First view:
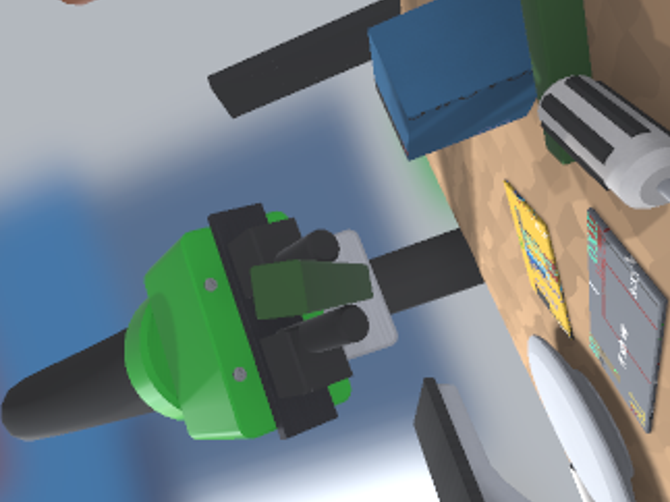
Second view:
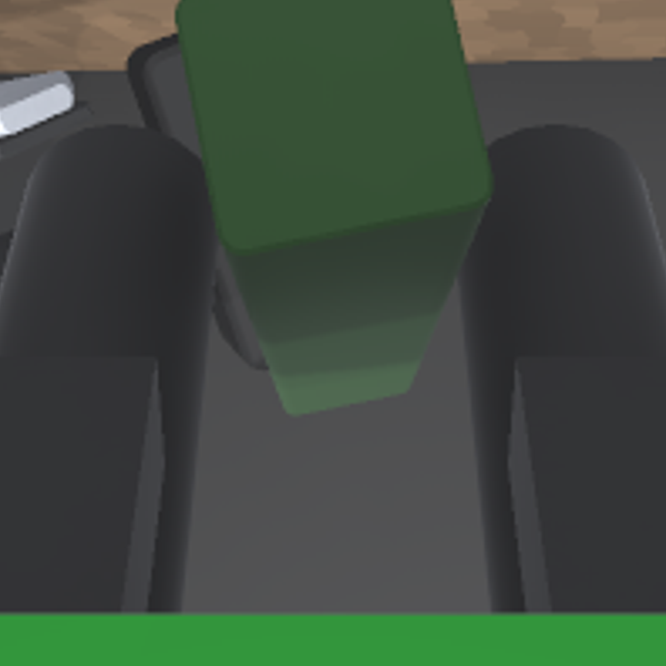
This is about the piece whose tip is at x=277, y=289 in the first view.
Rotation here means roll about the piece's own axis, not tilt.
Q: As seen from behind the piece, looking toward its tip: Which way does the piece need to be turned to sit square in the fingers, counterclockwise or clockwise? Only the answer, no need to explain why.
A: Clockwise

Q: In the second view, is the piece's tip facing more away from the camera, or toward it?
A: Away
